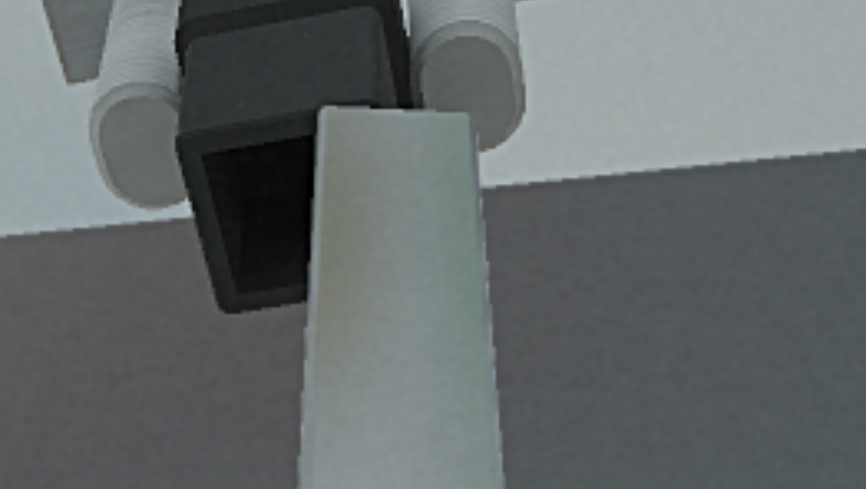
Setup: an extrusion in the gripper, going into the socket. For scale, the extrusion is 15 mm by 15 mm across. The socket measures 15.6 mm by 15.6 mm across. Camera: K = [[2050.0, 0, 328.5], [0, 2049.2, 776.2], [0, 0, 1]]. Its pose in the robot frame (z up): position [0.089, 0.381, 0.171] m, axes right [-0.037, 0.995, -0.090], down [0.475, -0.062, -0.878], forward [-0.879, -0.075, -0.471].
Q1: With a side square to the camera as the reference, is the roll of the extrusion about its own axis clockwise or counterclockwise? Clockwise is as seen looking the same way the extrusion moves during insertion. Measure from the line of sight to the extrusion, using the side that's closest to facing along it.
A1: clockwise

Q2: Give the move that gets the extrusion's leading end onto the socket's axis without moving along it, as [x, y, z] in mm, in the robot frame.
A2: [-0.7, -9.6, -2.4]

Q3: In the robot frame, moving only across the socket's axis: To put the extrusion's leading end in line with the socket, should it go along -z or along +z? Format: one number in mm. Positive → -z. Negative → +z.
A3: 2

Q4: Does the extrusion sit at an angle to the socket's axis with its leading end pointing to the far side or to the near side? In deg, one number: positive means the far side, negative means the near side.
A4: 1

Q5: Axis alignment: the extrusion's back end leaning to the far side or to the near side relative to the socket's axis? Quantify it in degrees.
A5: near side, 1°

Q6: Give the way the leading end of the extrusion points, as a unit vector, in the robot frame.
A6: [-0.97, 0.00, 0.25]

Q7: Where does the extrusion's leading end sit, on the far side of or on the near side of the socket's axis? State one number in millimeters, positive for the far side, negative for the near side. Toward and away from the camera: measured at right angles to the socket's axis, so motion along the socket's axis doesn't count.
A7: -3

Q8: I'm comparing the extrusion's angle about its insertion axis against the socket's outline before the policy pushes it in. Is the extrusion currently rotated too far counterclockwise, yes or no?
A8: No.

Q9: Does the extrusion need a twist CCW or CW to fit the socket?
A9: It needs a 14° twist CCW.
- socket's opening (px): (296, 213)
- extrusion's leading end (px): (392, 183)
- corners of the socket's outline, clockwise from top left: (200, 154), (360, 125), (388, 269), (237, 295)
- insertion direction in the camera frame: [0.01, -0.69, 0.72]
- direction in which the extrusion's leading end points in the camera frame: [0.02, -0.68, 0.74]

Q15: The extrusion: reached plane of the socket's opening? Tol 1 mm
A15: yes
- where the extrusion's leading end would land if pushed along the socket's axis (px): (392, 181)
